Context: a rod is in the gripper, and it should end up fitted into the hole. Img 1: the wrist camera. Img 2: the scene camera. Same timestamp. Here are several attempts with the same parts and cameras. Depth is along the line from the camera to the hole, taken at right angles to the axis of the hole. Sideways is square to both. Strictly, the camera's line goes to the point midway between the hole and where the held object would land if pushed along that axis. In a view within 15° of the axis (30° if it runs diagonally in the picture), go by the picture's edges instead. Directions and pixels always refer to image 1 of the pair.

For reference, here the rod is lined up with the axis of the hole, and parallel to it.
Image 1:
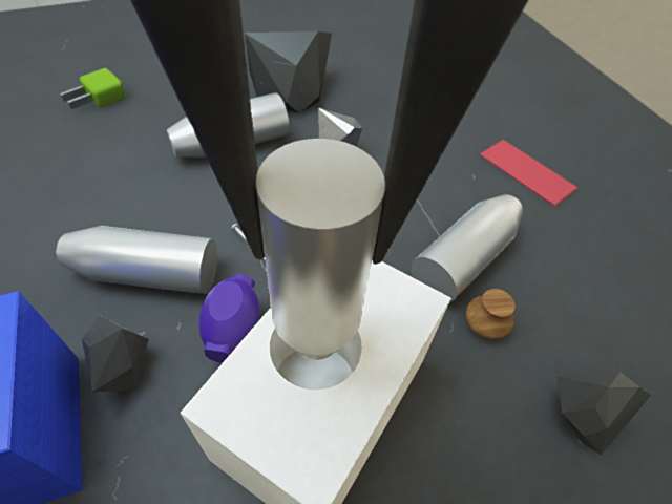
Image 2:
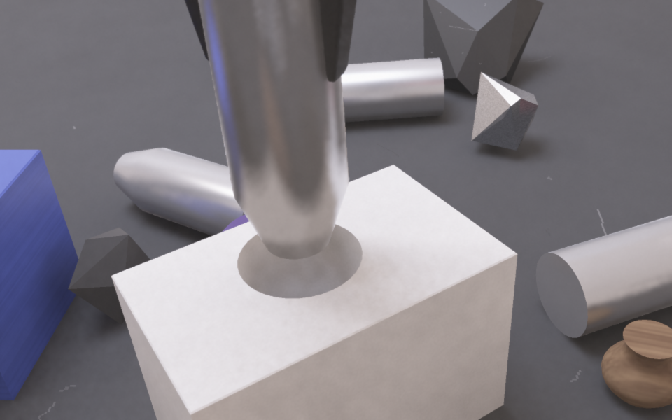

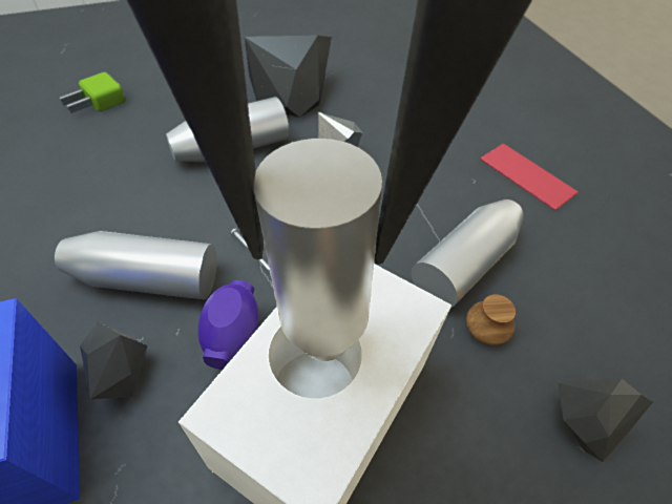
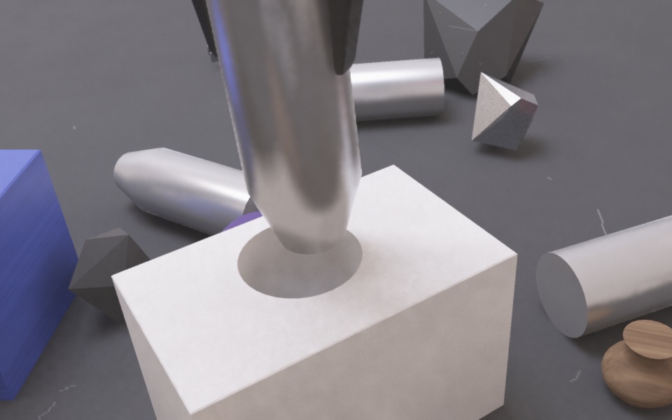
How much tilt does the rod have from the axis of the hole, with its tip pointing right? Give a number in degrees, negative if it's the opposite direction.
3
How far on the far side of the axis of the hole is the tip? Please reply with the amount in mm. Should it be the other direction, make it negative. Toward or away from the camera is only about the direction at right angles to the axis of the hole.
3
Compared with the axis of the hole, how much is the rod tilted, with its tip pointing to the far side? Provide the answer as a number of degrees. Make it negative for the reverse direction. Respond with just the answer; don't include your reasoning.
0
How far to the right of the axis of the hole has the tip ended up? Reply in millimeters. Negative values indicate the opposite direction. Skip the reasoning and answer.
4
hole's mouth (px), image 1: x=315, y=352

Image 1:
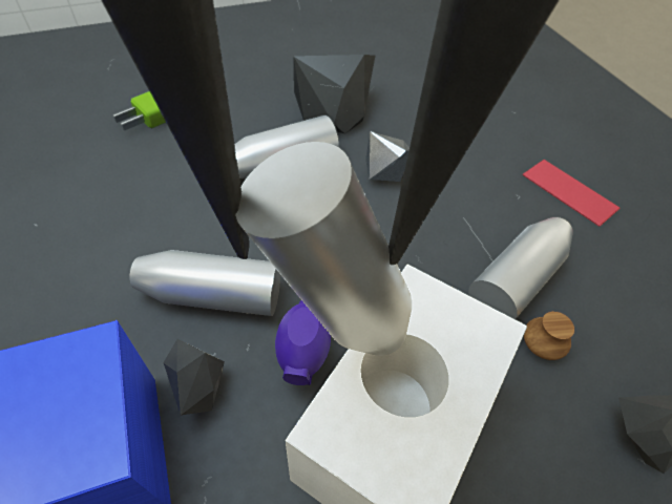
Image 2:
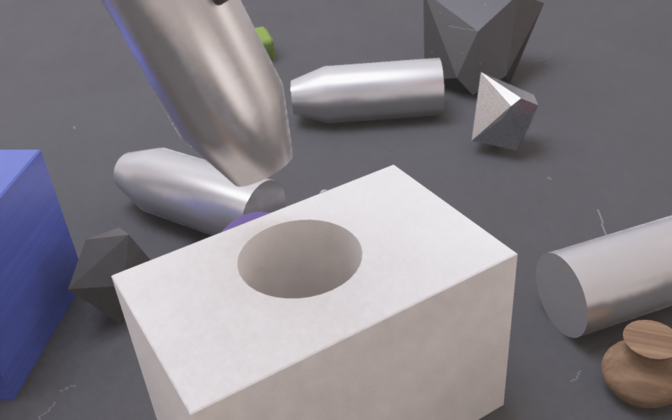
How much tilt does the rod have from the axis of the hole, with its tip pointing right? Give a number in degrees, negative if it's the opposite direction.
21
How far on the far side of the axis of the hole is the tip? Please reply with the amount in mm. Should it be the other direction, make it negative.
1
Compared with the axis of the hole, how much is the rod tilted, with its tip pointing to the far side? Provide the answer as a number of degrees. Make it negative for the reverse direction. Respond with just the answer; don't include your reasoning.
9
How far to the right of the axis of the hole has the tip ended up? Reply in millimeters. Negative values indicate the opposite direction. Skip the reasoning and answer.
-13
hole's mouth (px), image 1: x=404, y=373

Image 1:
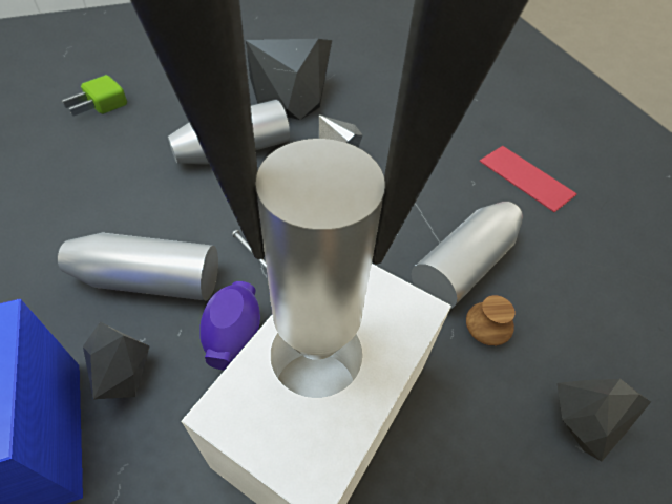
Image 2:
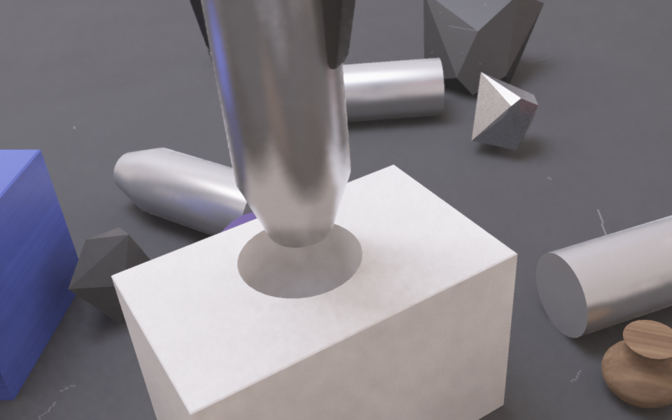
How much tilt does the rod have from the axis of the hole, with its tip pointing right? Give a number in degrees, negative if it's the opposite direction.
0
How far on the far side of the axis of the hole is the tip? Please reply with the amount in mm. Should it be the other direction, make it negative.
2
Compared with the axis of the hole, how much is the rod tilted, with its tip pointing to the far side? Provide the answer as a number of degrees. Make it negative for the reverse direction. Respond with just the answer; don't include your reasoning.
1
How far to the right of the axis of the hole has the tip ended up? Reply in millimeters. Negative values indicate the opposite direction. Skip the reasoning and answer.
0
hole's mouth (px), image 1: x=316, y=352
